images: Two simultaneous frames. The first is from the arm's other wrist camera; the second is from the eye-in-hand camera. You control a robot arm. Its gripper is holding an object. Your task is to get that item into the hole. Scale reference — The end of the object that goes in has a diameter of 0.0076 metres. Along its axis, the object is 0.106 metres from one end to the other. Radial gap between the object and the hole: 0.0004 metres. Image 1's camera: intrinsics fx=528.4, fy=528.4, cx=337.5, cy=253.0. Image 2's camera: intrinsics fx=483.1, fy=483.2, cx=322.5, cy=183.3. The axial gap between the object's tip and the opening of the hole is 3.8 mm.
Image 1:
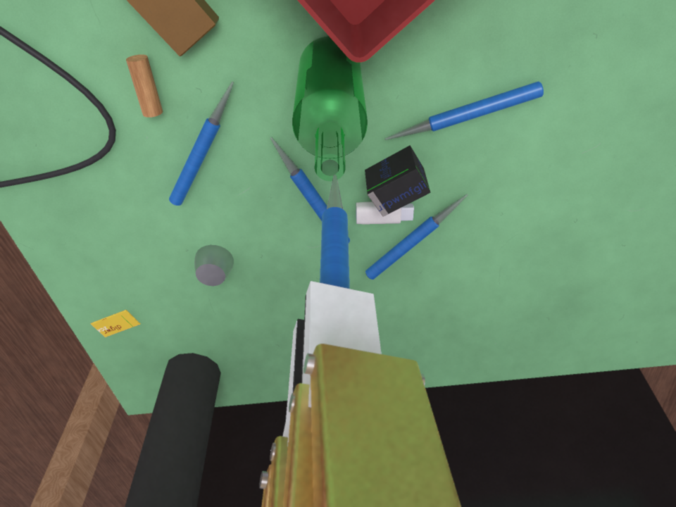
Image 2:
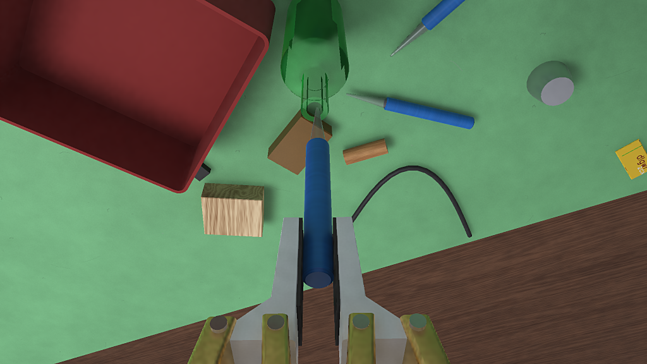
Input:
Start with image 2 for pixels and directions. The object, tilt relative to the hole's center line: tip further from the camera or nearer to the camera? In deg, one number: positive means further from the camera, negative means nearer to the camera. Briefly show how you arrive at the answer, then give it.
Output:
If it were straight, the object would be seen about 30° from end-on
It's seen about 31° from end-on
Its rear end leans 31 - 30 = 1° further from the camera, so its tip points nearer to the camera
So: -1
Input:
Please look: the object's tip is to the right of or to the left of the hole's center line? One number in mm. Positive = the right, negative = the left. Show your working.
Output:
Tip at [317, 108], hole at [314, 109]
Gap along the axis ≈ 3.8 mm
Pushed straight in, it lands at [317, 104]
Its miss has a component of 2.7 px to the right
Scale that way ≈ 2.01 px/mm
Offset = 2.7 / 2.01 = 1.3 mm
So: 1.3
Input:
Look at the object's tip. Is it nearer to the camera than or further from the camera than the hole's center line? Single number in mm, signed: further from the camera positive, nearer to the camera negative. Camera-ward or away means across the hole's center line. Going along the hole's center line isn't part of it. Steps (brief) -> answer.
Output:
Image 2: tip at [317, 108], hole at [314, 109]
Image 1: tip at [335, 176], hole at [330, 167]
Let g be the gap along the axis, d the offset away from image 2's camera, and s the offset to the right in image 2
s ≈ 1.4 mm
In image 2 it looks -0.4 mm out along the axis: 0.5 g + 0.86 d = -0.4
In image 1 it looks 3.7 mm out along the axis: 0.5 g - 0.24 d + 0.84 s = 3.7
Solving: g = 3.8 mm, d = -2.7 mm
So: -2.7
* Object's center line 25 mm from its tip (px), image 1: [334, 206]
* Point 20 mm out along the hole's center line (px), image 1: [330, 191]
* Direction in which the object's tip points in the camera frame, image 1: [0.00, -0.62, 0.78]
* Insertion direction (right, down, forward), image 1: [-0.01, -0.63, 0.78]
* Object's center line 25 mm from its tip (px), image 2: [317, 137]
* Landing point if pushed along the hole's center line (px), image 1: [334, 171]
